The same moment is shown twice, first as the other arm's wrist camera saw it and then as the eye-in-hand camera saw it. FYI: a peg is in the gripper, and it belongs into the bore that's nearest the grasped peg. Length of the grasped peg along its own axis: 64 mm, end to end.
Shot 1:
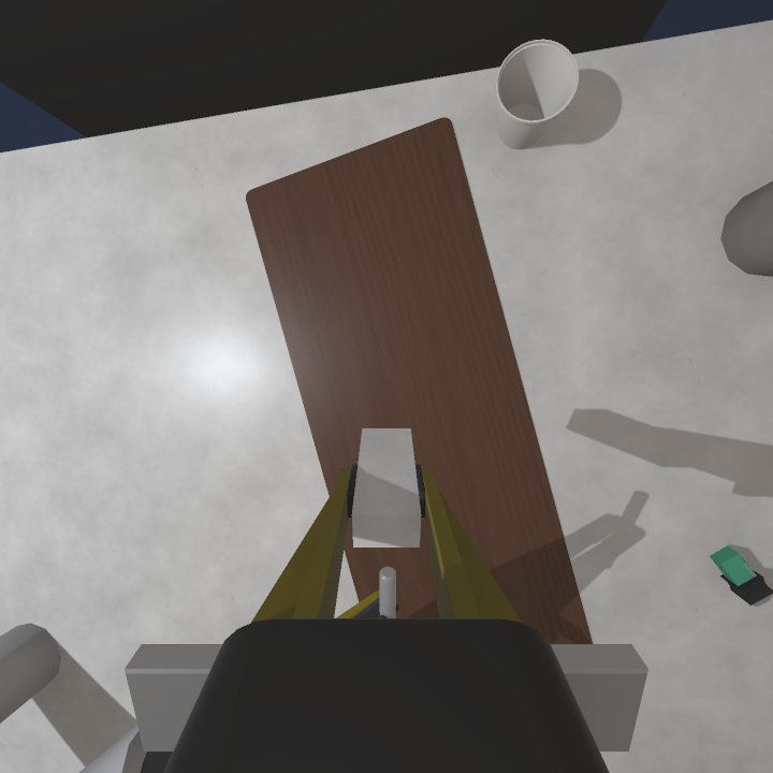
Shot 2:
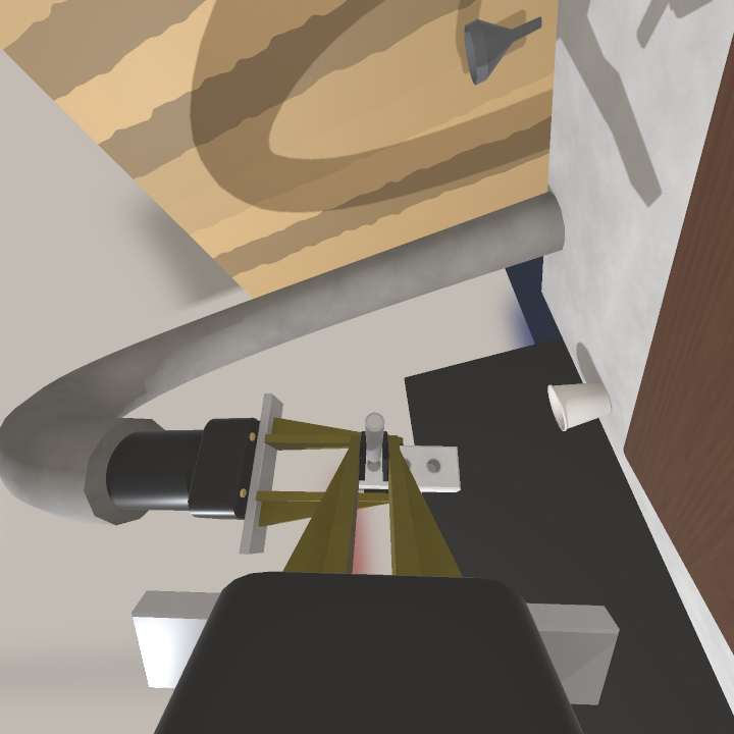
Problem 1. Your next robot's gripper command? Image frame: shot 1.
It's lined up and straight, so guide it straight in.
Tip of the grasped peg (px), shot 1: [387, 571]
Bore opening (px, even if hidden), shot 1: [388, 526]
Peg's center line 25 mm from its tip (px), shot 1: [387, 611]
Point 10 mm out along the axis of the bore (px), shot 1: [388, 544]
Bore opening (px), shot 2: [373, 464]
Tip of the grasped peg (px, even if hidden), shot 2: [374, 455]
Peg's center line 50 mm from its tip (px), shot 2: [374, 431]
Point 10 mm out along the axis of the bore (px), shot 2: [373, 461]
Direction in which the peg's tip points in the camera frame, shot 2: [0.01, 0.42, 0.91]
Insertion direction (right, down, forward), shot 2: [0.02, 0.42, 0.91]
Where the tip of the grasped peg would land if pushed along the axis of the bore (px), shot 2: [374, 464]
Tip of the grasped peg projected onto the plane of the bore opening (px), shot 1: [387, 526]
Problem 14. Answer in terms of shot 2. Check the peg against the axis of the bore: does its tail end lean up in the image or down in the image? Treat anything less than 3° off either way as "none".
none
